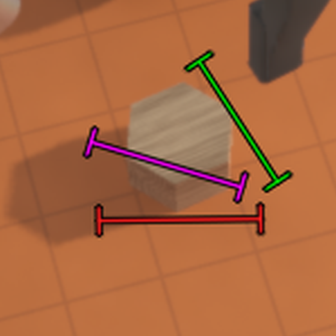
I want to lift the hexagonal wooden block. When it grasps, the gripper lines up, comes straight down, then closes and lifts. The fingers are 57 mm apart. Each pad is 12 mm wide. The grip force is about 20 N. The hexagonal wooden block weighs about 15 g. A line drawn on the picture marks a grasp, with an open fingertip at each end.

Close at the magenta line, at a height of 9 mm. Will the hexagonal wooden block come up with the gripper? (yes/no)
yes
